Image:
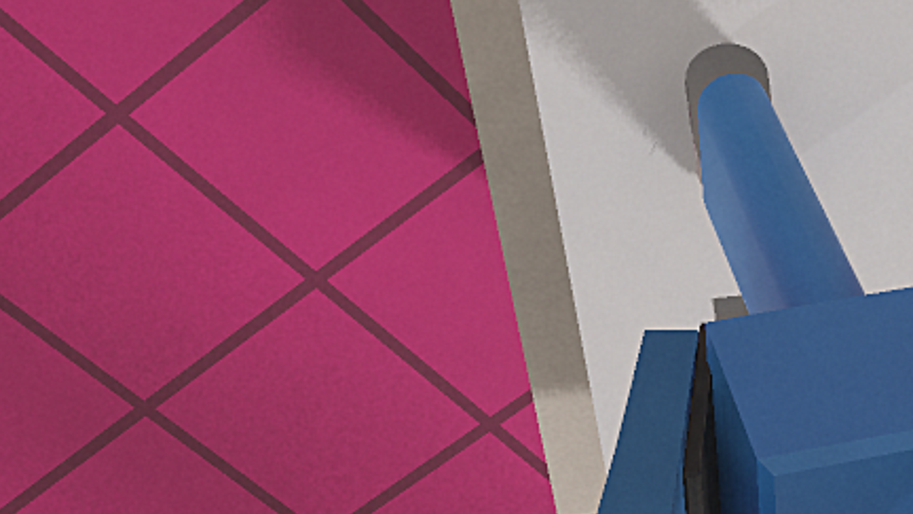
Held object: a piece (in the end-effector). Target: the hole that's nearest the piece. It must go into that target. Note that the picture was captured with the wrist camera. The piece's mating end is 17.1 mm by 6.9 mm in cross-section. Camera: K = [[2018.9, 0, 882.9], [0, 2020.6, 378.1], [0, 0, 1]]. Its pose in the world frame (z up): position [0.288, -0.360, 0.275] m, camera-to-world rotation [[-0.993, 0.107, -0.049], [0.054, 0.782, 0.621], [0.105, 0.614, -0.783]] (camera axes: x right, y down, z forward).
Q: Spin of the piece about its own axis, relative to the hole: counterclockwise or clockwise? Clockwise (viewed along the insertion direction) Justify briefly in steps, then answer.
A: Across its tip, its midline runs from (700, 154) to (768, 144)
Matched to the hole, that would run from (700, 156) to (768, 142)
So it's rolled about 3° clockwise
So: clockwise
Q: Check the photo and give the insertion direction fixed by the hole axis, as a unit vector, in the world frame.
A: [0.00, 0.00, -1.00]
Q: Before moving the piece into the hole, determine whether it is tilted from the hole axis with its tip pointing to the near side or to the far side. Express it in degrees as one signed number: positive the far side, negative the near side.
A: 0
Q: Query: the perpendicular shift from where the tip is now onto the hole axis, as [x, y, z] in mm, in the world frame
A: [0.0, 0.0, 0.0]
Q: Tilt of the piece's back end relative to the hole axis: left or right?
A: right
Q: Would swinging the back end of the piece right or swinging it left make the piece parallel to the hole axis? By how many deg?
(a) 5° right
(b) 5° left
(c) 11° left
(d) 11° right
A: c
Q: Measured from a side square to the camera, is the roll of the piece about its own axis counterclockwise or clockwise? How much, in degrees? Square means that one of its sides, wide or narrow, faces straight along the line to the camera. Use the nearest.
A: clockwise, 18°
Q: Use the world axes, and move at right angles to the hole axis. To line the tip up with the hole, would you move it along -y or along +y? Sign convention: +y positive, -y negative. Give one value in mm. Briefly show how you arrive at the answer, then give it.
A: Move right ≈ 0.0 mm, along [-1.00, 0.02, 0.00]
Move to the far side ≈ 0.0 mm, along [0.02, 1.00, 0.00]
y: 0.0 × 0.02 + 0.0 × 1.0 = 0.0 mm
So: 0.0
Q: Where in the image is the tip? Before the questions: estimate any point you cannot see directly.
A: (734, 149)
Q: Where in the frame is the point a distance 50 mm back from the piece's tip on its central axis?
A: (876, 464)
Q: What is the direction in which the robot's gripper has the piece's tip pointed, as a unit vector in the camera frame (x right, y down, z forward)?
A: [-0.28, -0.59, 0.75]
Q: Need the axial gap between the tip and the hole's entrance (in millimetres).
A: 4.8 mm
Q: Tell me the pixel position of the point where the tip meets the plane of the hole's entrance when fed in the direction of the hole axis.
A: (732, 124)
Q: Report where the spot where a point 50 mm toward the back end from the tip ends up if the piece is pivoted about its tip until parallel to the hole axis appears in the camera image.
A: (763, 478)
